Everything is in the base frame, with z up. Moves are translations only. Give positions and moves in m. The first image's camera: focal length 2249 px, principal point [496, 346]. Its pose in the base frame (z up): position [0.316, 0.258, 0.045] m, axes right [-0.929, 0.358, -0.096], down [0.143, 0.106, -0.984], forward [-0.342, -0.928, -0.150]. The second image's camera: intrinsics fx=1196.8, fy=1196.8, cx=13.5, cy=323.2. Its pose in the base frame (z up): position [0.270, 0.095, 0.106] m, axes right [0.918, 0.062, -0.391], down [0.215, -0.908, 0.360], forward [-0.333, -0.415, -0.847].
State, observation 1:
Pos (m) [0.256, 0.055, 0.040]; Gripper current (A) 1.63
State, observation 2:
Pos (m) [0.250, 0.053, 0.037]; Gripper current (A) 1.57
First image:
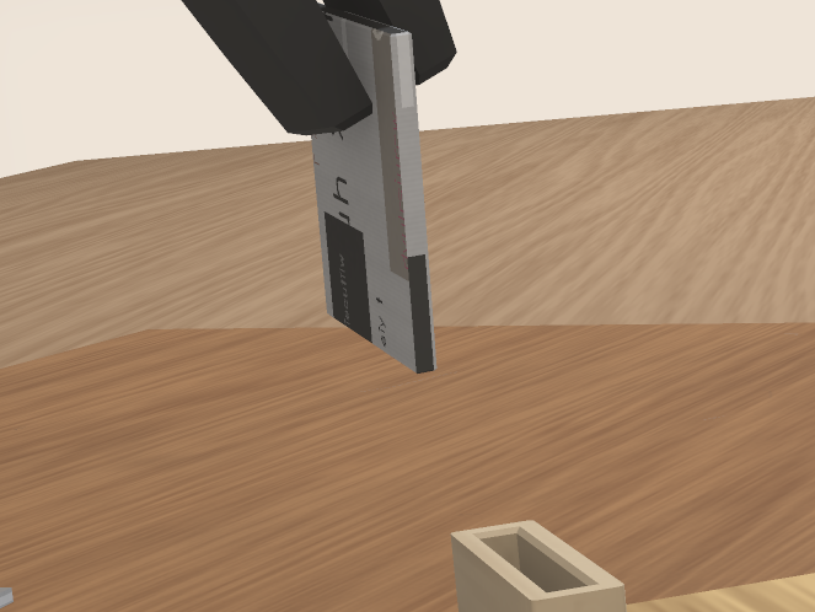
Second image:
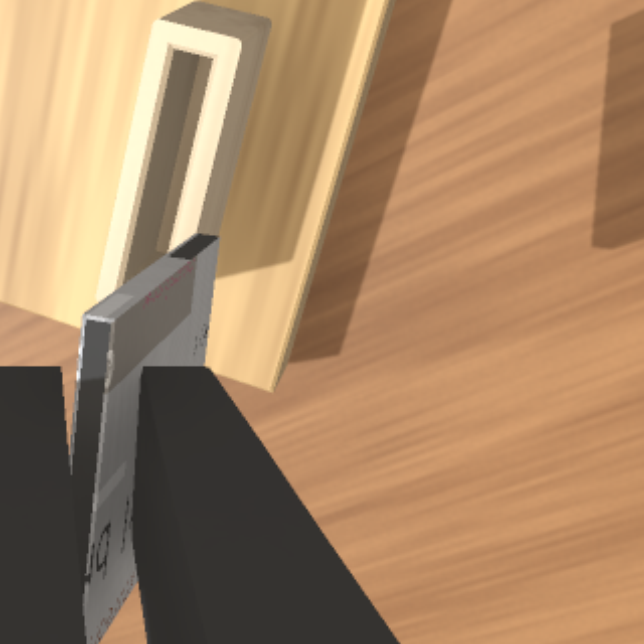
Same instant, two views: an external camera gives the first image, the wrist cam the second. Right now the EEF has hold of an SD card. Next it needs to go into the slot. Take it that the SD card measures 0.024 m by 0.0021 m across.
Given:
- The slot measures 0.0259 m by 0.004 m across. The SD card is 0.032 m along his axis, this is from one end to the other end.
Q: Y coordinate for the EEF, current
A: 0.053 m

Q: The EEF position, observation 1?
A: [0.256, 0.055, 0.040]
